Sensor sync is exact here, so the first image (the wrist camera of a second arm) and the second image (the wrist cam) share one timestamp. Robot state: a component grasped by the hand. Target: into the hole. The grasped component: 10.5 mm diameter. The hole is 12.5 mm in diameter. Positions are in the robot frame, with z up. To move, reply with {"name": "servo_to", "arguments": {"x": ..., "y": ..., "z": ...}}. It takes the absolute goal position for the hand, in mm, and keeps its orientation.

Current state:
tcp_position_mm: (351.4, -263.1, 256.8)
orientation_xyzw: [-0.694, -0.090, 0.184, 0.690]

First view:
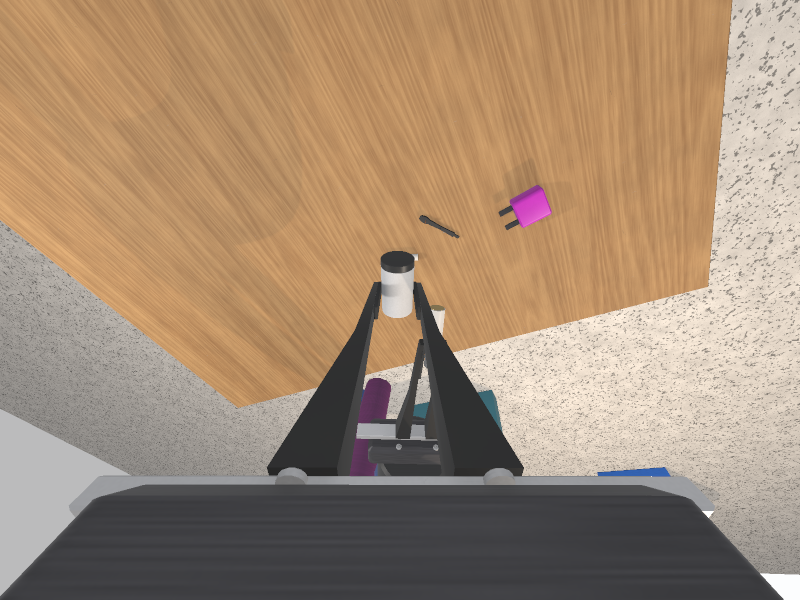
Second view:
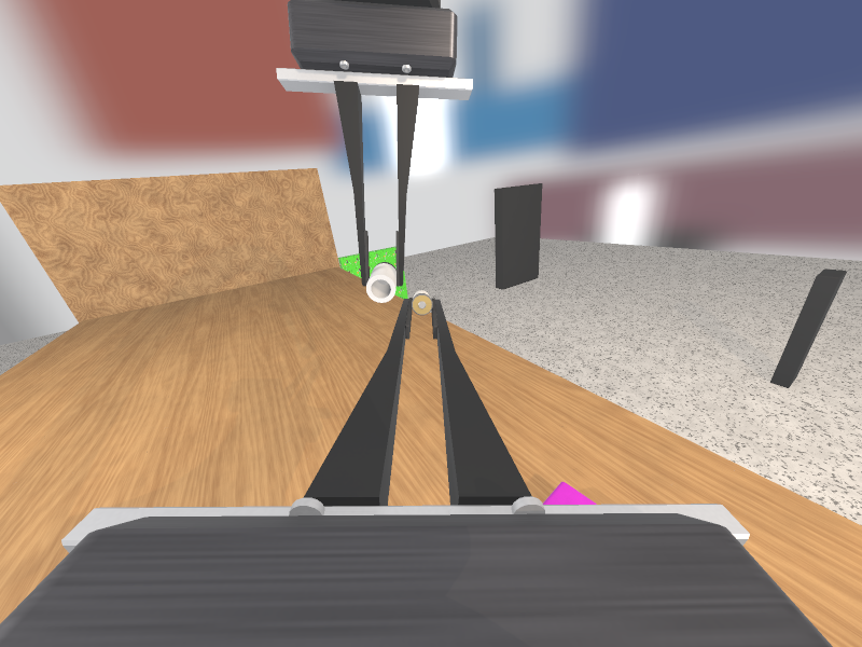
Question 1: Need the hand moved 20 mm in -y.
{"name": "servo_to", "arguments": {"x": 351.4, "y": -283.1, "z": 256.8}}
